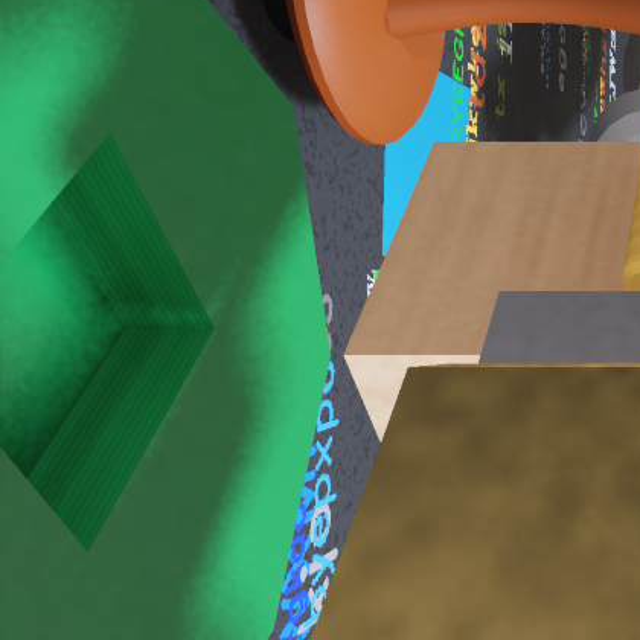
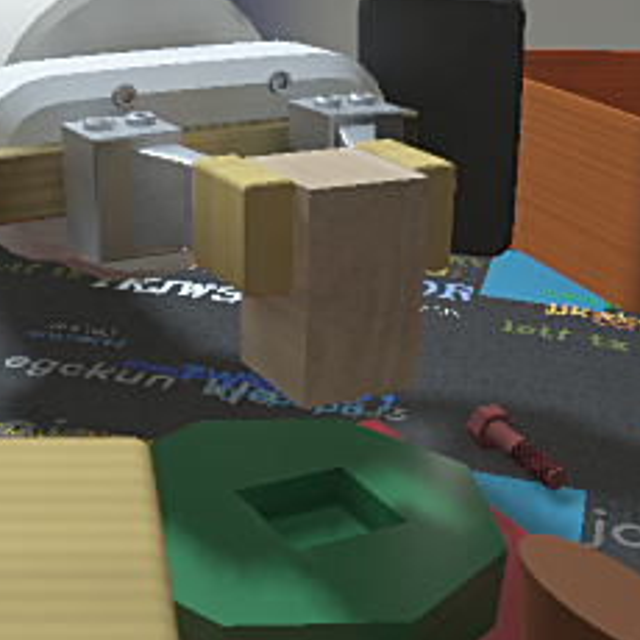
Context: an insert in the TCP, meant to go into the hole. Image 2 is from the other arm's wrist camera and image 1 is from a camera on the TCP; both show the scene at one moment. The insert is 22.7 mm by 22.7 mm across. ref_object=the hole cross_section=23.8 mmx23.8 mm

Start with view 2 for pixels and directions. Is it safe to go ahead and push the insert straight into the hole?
Yes. It's lined up and straight, so guide it straight in.
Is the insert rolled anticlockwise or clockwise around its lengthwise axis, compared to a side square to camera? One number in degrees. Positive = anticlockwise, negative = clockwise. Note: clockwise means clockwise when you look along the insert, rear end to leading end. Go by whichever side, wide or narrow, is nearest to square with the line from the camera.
32
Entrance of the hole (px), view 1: (98, 339)
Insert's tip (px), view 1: (428, 339)
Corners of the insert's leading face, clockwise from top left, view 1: (434, 142), (486, 328), (423, 542), (343, 354)
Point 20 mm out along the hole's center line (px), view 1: (346, 339)
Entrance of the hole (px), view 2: (319, 506)
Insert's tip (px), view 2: (327, 373)
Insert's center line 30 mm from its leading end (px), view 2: (332, 208)
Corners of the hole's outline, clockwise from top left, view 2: (234, 490), (341, 466), (407, 522), (295, 550)
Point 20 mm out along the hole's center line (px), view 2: (325, 407)
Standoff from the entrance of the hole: 26.7 mm
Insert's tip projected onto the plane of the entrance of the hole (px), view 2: (319, 506)
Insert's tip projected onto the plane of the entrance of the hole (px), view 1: (98, 339)
